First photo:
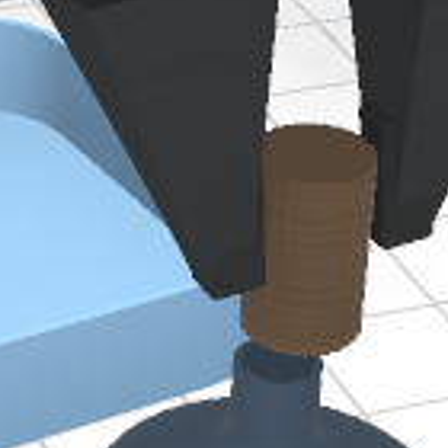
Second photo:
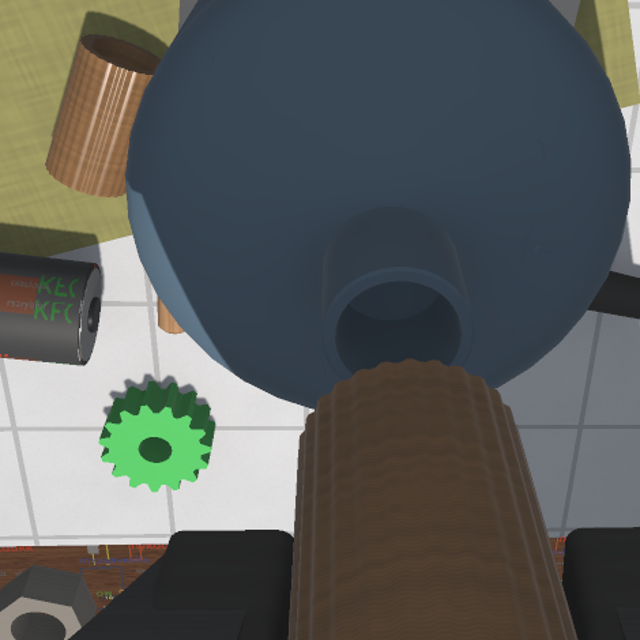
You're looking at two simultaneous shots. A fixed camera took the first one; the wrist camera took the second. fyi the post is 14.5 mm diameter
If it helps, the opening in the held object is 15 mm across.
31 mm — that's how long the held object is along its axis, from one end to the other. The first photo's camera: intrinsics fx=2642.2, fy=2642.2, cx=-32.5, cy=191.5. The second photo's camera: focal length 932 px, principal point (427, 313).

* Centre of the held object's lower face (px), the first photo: (300, 322)
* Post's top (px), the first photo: (278, 359)
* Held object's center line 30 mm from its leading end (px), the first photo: (314, 158)
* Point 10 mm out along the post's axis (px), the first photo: (282, 307)
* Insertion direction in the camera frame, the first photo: [-0.01, 0.86, 0.51]
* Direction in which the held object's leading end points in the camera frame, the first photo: [-0.01, 0.86, 0.50]
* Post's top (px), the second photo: (398, 337)
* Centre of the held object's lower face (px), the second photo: (409, 452)
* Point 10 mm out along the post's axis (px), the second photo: (405, 398)
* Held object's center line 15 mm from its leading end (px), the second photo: (423, 579)
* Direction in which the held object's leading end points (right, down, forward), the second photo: [-0.09, -0.49, 0.87]
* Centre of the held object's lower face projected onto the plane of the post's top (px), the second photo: (402, 385)
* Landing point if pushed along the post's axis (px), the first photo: (295, 376)
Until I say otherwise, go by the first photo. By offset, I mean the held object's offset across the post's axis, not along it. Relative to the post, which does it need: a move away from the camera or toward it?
away
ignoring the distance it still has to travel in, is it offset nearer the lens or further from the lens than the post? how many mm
nearer the lens, 5 mm
